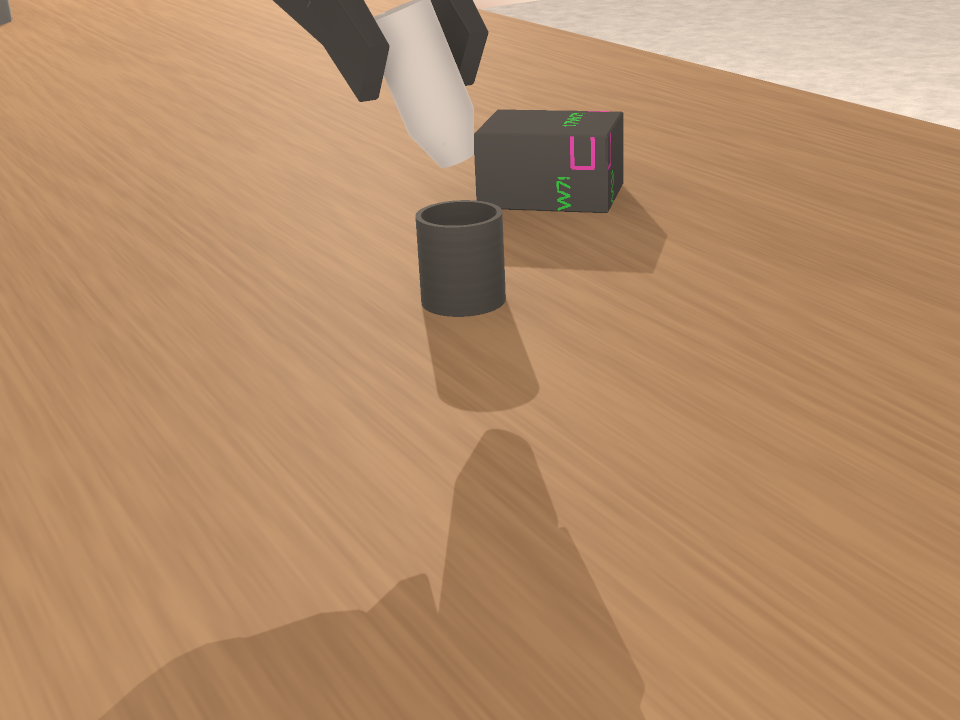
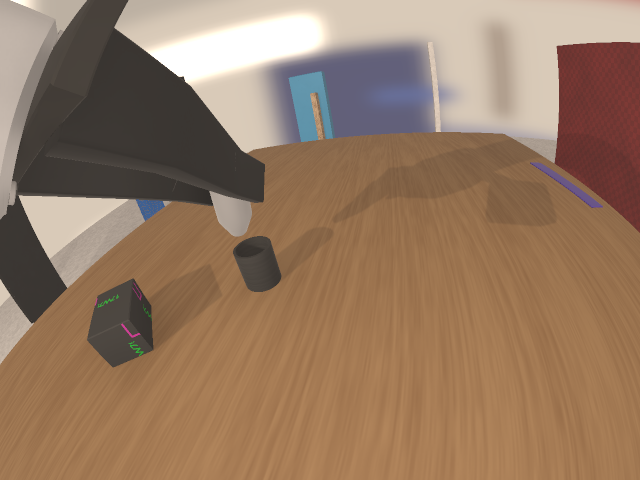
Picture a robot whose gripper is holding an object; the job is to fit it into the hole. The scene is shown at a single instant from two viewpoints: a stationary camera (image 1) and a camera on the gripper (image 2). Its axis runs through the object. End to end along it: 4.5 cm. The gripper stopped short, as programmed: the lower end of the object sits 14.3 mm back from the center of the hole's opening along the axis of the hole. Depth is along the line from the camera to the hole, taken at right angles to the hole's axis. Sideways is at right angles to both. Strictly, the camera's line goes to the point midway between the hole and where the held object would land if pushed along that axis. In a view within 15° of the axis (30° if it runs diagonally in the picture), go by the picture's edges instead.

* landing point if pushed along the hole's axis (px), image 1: (460, 208)
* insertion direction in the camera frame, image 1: [0.05, 0.91, 0.41]

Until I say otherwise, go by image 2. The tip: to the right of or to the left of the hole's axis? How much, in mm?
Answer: 4.2 mm left
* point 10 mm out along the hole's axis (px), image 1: (456, 179)

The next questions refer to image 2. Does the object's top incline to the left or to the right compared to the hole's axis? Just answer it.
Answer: right

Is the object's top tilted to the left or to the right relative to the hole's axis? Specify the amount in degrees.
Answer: 4 degrees right
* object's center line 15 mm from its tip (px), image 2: (233, 211)
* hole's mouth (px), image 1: (458, 213)
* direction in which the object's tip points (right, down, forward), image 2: [-0.03, 0.68, 0.73]
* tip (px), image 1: (457, 160)
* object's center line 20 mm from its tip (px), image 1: (430, 94)
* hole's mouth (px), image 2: (251, 246)

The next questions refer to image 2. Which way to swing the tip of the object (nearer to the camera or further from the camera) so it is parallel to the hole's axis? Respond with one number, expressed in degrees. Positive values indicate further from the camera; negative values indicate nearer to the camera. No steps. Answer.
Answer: -20

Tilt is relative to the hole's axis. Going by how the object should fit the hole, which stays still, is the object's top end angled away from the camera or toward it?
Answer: The top end is angled 20 degrees toward the camera.
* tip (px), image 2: (238, 230)
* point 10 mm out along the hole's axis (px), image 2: (246, 232)

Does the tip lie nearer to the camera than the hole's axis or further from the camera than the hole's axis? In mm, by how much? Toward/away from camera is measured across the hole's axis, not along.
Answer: 1.4 mm nearer

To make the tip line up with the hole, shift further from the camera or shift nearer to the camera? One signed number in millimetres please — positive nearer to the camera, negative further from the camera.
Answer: -1.4
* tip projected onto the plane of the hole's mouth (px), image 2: (245, 250)

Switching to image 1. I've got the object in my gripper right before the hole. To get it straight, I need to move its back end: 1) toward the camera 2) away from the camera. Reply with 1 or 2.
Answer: 1

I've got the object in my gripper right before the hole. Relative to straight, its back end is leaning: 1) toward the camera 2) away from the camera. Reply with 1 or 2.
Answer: 2

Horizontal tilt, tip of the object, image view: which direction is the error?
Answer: Right
